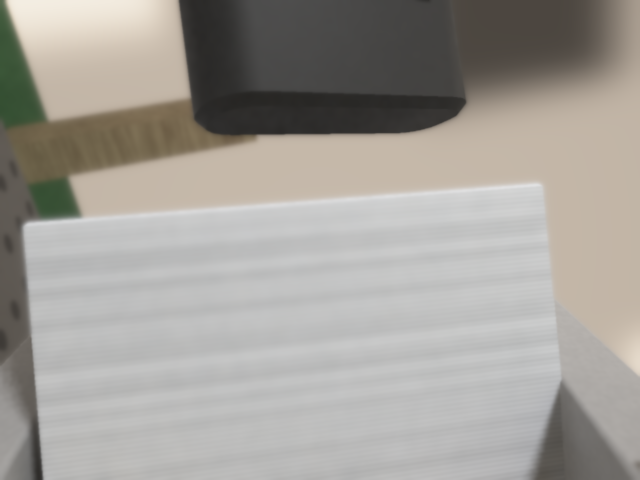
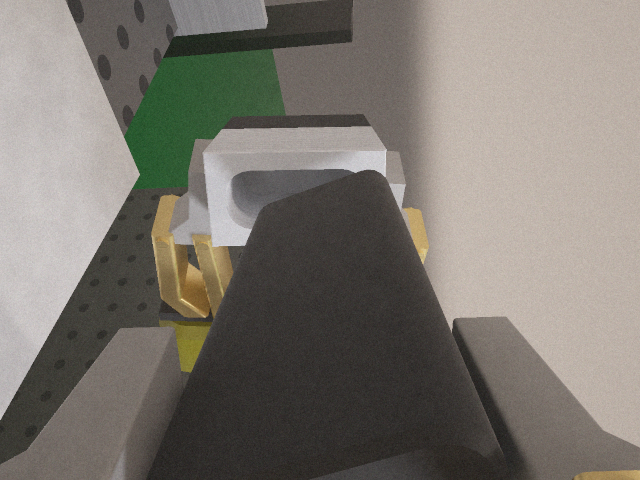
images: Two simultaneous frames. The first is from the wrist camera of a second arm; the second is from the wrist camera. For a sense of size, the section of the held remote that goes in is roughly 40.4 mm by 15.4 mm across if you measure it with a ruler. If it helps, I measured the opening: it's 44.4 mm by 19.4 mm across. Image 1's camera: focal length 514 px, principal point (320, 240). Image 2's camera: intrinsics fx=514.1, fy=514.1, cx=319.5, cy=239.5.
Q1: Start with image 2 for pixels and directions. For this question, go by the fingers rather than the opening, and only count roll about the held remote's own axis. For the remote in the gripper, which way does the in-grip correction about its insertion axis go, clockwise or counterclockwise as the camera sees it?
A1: clockwise

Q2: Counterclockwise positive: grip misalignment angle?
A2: +19°

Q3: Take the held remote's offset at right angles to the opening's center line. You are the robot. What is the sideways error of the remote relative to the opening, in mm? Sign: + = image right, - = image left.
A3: +8 mm

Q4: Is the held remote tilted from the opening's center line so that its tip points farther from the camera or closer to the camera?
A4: Farther

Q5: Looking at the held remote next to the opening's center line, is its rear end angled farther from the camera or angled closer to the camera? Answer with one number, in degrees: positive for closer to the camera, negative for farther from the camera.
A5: 2

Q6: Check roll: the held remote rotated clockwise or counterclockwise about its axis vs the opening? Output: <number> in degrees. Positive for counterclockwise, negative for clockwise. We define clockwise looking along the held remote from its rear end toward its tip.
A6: 20

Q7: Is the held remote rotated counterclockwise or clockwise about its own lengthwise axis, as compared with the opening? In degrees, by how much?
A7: 20° counterclockwise

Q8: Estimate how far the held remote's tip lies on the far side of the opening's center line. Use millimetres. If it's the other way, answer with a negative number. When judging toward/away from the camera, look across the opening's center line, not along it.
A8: -1
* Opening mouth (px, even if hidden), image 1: (289, 212)
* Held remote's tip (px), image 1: (341, 122)
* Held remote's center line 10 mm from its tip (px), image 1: (331, 52)
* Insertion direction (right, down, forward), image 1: [0.09, 1.00, -0.01]
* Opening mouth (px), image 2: (296, 199)
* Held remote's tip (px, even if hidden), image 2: (324, 210)
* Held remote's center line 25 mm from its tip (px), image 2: (322, 240)
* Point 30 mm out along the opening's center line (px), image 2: (294, 235)
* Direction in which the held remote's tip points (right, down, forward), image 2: [0.02, -0.35, 0.93]
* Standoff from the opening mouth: 12 mm
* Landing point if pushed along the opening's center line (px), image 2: (322, 197)
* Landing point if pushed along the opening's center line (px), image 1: (348, 207)

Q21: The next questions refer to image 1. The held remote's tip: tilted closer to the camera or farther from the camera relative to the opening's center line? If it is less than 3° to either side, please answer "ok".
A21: ok

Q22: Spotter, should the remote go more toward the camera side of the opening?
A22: Yes

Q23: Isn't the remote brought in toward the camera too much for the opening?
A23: No
